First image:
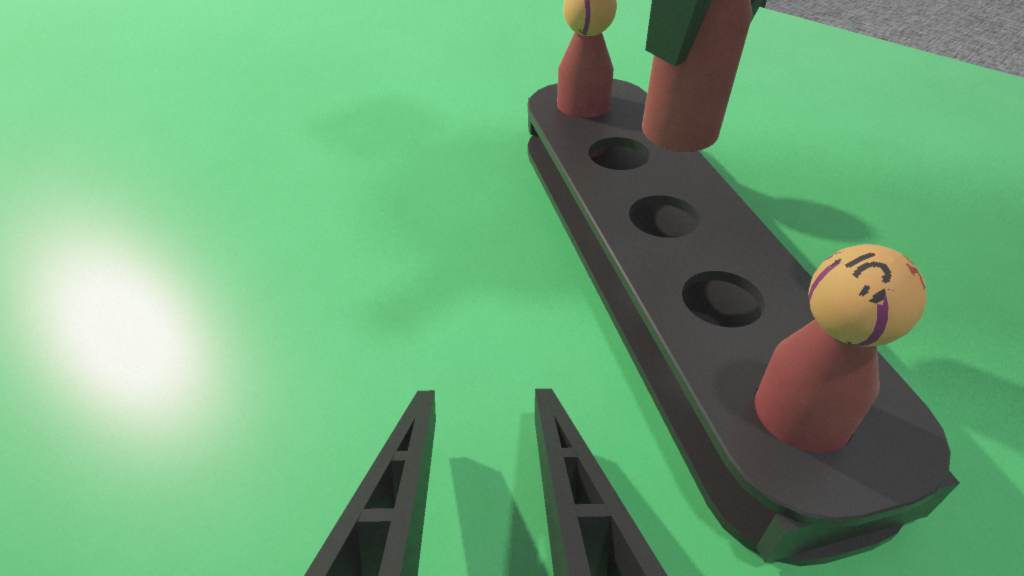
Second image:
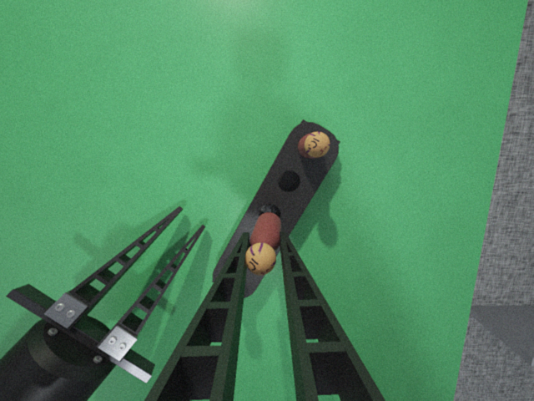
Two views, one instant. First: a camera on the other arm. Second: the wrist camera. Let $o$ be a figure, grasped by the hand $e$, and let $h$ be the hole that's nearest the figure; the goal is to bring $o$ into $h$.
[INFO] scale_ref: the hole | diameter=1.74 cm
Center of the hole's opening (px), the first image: [663, 215]
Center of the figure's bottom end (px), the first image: [679, 130]
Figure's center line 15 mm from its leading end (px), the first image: [693, 69]
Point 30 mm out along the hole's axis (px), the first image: [684, 105]
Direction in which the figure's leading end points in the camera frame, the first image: [0.03, 0.65, 0.76]
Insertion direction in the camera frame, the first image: [0.03, 0.71, 0.70]
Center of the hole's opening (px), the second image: [269, 214]
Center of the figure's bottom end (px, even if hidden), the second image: [269, 224]
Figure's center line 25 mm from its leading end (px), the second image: [265, 240]
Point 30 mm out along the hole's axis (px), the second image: [268, 226]
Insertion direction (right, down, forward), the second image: [0.02, -0.20, 0.98]
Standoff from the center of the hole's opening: 23.9 mm
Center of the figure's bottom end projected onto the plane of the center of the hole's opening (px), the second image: [269, 214]
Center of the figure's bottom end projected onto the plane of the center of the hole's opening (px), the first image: [663, 215]

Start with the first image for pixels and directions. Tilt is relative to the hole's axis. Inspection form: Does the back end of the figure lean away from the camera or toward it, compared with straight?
The back end leans 4.7° toward the camera.

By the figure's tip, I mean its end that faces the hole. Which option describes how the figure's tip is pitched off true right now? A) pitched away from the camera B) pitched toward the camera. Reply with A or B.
A

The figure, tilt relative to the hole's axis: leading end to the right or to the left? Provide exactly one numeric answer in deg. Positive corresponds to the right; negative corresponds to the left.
-1.5

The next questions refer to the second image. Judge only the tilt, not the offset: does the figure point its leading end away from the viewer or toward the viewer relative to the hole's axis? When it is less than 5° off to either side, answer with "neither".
neither

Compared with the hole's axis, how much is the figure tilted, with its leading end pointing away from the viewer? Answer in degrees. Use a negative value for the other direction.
-3.9
